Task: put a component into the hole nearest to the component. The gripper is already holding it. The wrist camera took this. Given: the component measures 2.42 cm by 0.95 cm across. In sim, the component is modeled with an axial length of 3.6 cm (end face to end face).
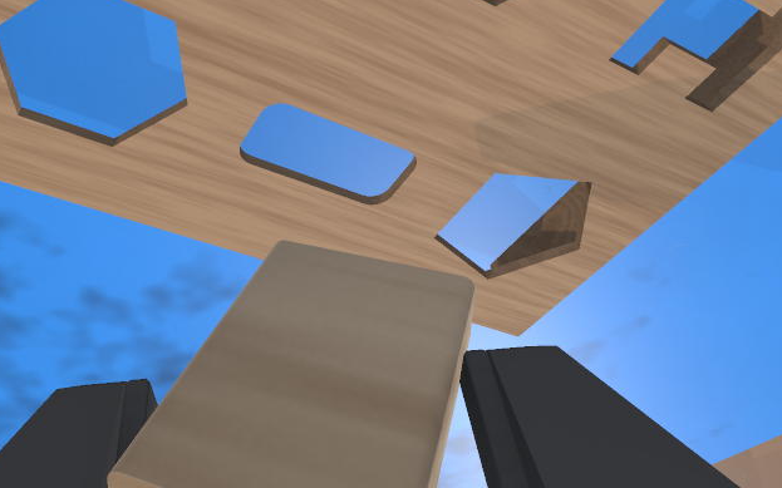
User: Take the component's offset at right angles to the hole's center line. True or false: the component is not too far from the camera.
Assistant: True

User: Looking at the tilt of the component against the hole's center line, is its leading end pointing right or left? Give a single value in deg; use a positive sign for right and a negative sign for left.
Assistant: 22

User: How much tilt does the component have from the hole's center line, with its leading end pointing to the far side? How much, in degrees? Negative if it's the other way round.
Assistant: 20

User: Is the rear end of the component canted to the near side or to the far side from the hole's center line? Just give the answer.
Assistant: near side

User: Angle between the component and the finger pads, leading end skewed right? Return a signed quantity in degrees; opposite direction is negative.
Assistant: 23

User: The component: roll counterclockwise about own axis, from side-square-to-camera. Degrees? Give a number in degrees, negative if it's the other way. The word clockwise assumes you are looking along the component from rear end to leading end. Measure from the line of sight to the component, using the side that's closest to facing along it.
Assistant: 18

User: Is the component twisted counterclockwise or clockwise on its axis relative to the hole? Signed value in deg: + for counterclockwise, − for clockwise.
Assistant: 32

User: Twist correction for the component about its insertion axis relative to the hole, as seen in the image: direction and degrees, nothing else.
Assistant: clockwise 32°

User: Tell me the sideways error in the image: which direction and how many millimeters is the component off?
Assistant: Right, 2.4 mm

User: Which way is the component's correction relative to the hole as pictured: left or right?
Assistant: Left
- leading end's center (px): [369, 290]
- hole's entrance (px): [329, 157]
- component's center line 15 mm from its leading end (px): [329, 376]
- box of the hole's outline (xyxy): [232, 97, 424, 209]
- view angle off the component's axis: 39°
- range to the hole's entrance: 11.2 cm
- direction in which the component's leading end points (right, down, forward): [0.37, -0.36, 0.86]
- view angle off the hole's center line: 43°
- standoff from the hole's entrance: 30.8 mm
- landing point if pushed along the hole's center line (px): [339, 126]
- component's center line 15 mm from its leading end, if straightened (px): [390, 410]
